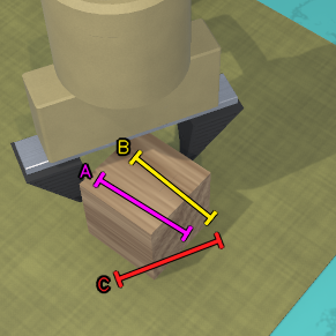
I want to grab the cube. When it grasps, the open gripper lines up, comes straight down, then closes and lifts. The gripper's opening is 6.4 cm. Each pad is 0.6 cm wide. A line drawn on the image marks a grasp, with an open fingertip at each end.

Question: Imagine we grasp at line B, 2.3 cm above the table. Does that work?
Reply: Yes
